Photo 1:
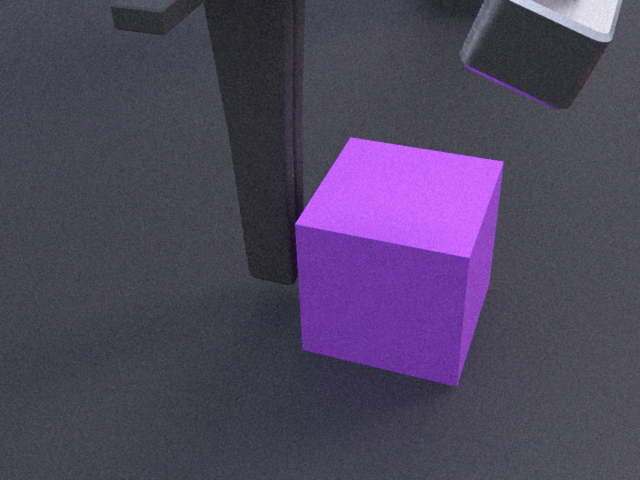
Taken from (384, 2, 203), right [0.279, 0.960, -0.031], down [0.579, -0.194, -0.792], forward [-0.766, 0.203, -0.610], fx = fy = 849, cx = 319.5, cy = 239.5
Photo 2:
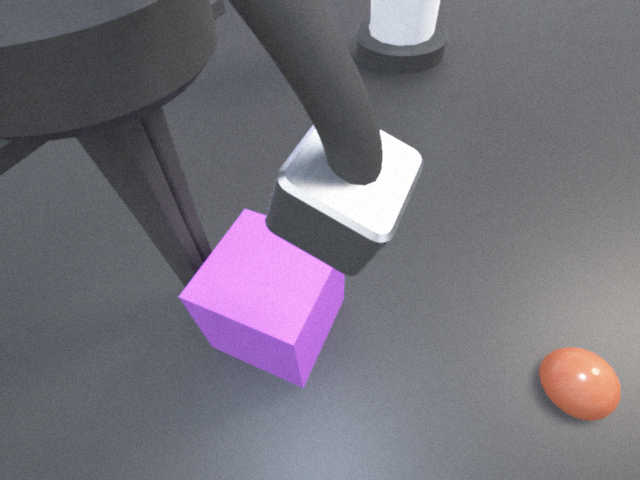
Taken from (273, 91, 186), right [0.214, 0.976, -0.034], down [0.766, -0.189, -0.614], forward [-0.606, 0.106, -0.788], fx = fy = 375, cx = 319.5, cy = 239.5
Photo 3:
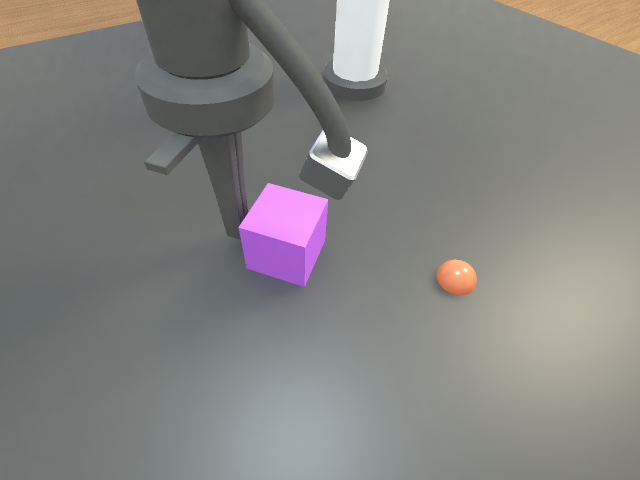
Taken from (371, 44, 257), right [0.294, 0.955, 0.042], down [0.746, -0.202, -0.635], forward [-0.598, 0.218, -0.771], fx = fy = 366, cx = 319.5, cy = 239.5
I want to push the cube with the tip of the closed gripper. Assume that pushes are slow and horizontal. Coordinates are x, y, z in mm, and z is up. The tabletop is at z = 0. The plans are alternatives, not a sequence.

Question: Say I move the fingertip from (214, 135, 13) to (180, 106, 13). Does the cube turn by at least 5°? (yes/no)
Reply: yes

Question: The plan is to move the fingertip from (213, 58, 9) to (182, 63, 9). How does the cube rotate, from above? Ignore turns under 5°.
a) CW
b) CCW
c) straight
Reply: a

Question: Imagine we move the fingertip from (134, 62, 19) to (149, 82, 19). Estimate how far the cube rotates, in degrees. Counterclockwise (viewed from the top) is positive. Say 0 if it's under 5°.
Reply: -16

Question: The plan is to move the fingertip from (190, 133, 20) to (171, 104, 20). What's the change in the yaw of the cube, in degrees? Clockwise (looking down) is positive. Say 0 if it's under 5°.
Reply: -22

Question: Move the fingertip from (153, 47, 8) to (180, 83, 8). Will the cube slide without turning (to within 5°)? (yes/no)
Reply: yes

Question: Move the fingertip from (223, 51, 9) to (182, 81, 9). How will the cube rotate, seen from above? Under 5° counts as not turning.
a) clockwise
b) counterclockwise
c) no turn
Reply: c

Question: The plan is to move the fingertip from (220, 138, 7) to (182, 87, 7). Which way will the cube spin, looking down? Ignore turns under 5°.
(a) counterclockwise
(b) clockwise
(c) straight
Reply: c

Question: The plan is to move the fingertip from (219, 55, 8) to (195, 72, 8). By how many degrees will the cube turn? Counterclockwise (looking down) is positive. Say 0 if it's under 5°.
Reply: 0

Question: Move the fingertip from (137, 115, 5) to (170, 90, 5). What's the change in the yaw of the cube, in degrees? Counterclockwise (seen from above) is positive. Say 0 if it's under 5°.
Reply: 0

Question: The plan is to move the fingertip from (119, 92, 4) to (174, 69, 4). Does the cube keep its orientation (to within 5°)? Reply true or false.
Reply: false
